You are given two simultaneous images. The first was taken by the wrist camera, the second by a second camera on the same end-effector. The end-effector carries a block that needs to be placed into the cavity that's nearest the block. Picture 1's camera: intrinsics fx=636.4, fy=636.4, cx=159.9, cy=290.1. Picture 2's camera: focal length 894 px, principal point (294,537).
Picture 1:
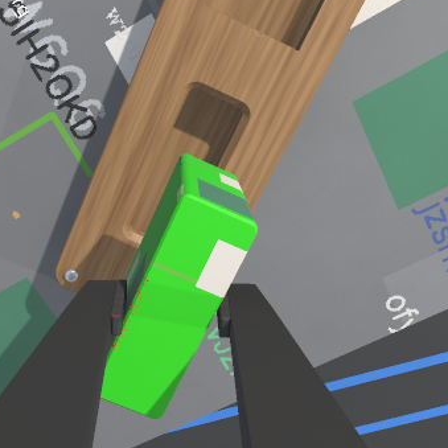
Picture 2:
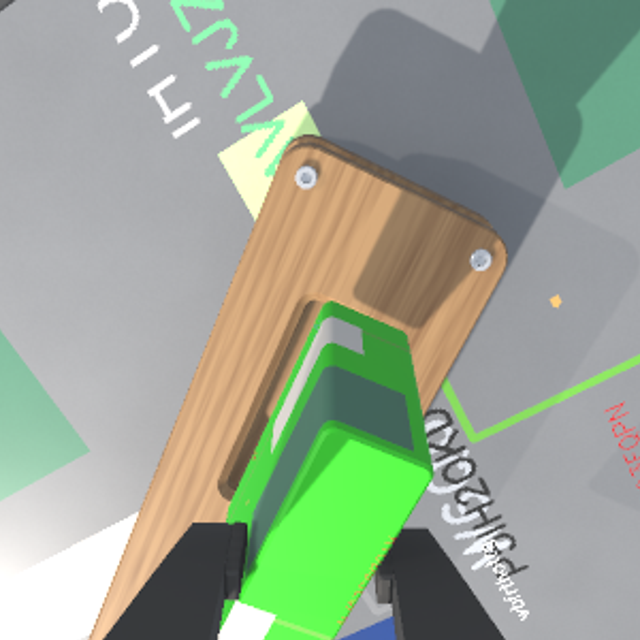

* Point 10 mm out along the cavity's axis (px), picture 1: (184,184)
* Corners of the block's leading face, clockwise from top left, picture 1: (182,153), (236,177), (163,328), (113,308)
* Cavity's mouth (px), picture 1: (183,174)
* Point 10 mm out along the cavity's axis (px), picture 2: (298,434)
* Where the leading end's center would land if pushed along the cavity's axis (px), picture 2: (314,370)
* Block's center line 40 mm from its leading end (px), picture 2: (309,562)

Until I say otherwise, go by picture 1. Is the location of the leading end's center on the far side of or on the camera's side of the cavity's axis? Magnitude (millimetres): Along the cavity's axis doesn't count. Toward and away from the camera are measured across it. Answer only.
Far side, 10.0 mm
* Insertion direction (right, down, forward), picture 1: [0.02, -0.45, 0.89]
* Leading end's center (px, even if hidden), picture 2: (312,428)
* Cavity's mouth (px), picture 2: (299,415)

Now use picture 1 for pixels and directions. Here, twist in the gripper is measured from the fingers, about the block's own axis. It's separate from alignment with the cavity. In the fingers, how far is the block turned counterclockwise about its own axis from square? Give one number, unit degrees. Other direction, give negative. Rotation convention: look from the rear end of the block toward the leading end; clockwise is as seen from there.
-23
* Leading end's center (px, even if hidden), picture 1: (172,245)

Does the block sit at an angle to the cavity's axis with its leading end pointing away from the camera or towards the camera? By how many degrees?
Away, 5°

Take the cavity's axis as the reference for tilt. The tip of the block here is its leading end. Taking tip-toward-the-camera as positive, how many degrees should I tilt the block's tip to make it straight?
5 degrees
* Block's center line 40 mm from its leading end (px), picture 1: (170,306)
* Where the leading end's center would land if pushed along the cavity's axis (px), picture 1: (172,207)

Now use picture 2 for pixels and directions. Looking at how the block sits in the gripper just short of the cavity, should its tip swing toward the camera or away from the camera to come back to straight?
Its tip should swing 5° away from the camera.

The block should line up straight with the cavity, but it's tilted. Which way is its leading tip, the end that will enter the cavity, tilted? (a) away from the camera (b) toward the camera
b

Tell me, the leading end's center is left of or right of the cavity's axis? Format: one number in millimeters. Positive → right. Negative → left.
+2.6

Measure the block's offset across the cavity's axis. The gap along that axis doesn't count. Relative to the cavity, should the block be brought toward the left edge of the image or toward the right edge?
It should be brought toward the left edge.
